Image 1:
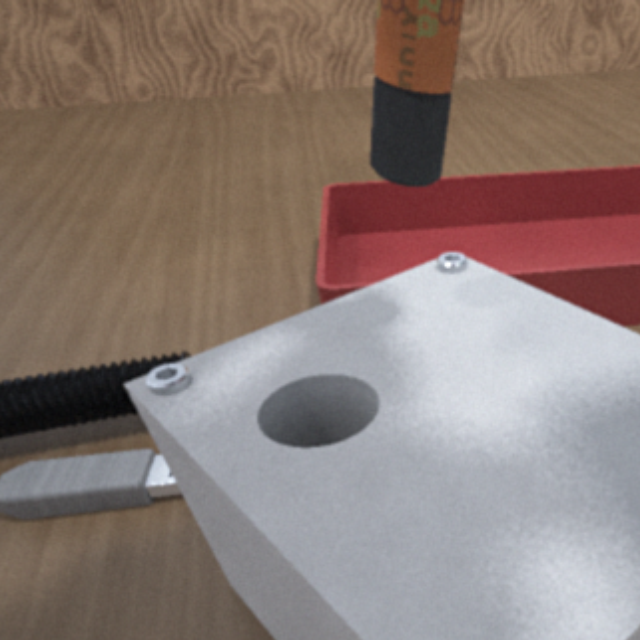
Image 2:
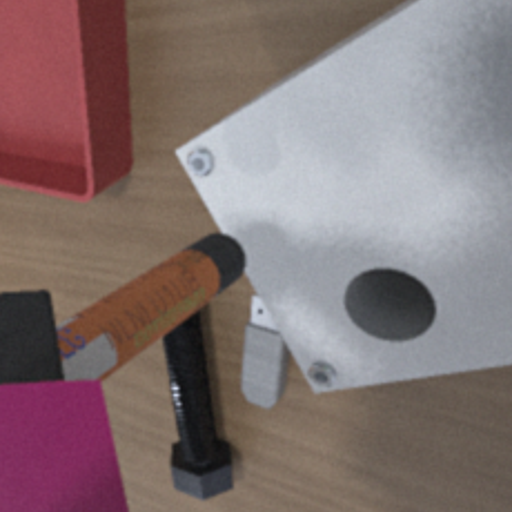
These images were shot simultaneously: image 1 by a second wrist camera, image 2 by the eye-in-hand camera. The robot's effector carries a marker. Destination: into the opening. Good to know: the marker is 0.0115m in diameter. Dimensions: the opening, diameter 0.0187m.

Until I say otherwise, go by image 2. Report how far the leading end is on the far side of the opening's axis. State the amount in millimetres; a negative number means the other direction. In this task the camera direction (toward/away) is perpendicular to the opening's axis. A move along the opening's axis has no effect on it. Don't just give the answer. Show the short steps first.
Image 2: leading end at x=221, y=258, opening at x=387, y=305
Image 1: leading end at x=405, y=174, opening at x=319, y=408
Let g be the gap along the axis, d the offset away from image 2's camera, and s the offset to the right in image 2
s ≈ -32.3 mm
In image 2 it looks 8.3 mm out along the axis: 0.58 g + 0.8 d + 0.13 s = 8.3
In image 1 it looks 22.4 mm across the axis (right is positive): -0.77 d - 0.64 s = 22.4
Solving: g = 24.6 mm, d = -2.2 mm
So: -2.2

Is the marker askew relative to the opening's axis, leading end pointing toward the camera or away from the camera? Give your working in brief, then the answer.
Leading end at x=221, y=258
50 mm back along its center line: x=88, y=347
If it were straight, that would be at x=74, y=388
The difference has a component of 35.0 px toward the camera
At about 3.52 px/mm, that's 35.0 / 3.52 = 9.9 mm
Its rear end leans asin(9.9 / 50) = 11° that way, so its leading end points away from the camera
So: Away
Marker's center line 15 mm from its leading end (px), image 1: x=415, y=67
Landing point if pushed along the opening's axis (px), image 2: x=276, y=209
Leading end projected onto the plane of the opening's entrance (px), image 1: x=419, y=313

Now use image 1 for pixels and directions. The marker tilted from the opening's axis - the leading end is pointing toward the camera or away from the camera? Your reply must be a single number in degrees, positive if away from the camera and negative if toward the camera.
4

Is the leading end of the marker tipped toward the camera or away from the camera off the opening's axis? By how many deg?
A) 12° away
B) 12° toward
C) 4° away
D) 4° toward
C
